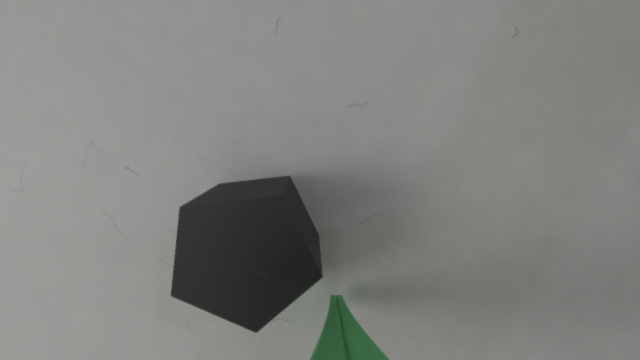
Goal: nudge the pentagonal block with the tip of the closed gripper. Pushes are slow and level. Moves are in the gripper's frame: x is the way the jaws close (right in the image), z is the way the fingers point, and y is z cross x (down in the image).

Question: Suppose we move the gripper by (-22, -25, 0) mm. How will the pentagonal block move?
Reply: It slides along with almost no turn.
